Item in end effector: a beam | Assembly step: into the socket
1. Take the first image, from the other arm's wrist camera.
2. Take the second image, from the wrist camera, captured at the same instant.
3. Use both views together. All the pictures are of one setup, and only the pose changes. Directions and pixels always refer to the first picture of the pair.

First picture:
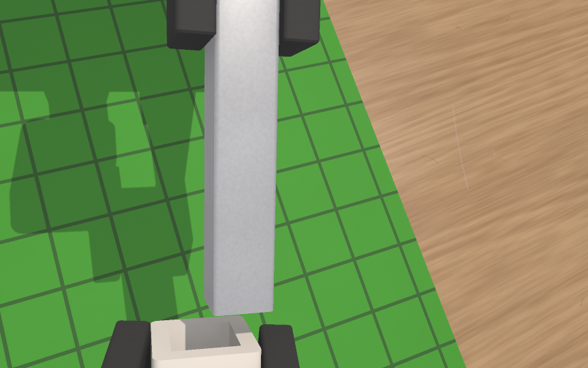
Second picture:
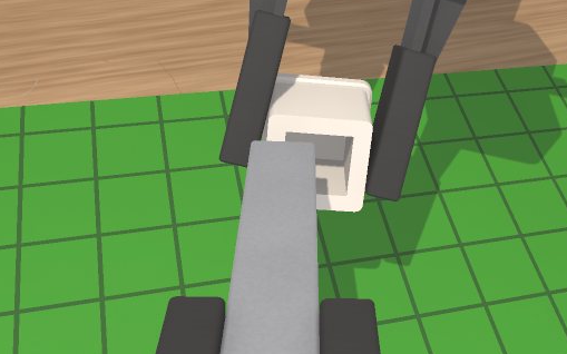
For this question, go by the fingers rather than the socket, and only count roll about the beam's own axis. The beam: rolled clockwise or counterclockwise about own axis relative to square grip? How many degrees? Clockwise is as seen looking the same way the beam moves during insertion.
0°
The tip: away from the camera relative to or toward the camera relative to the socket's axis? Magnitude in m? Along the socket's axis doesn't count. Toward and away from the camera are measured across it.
toward, 0.001 m
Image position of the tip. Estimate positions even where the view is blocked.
(237, 303)
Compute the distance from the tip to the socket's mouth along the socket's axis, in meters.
0.009 m

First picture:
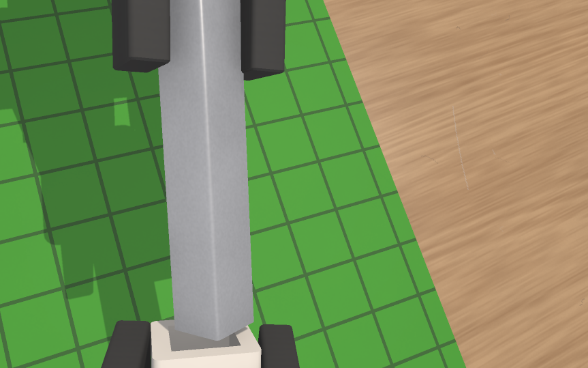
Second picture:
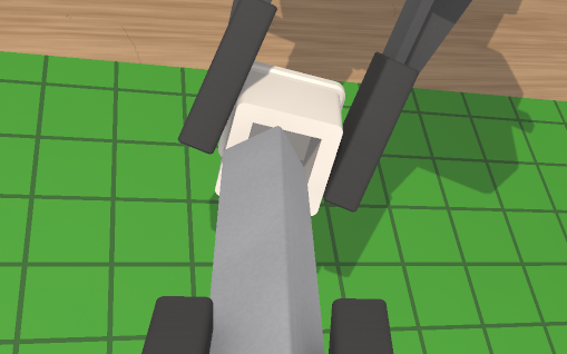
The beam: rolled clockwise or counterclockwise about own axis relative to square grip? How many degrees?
counterclockwise, 28°
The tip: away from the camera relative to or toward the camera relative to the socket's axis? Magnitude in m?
0.000 m
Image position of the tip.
(214, 325)
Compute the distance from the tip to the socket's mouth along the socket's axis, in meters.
0.003 m

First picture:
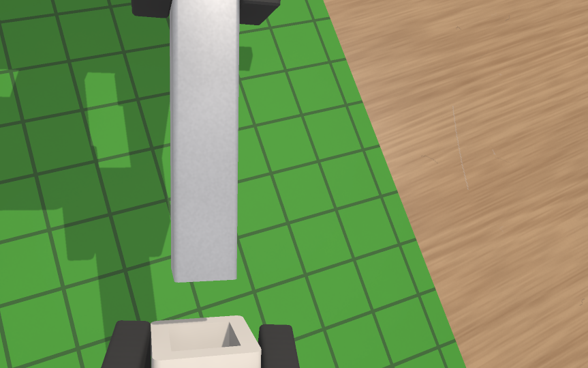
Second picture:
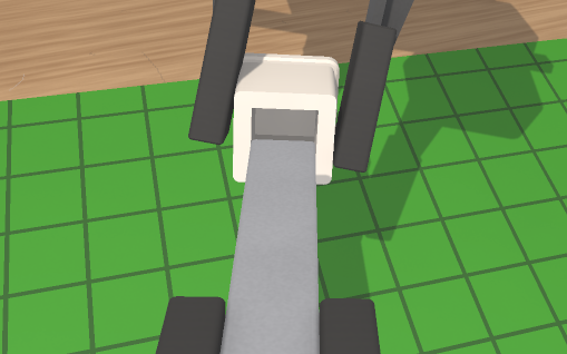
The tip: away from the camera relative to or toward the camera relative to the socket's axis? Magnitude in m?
0.000 m
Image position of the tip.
(202, 273)
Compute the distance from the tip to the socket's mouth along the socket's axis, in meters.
0.016 m
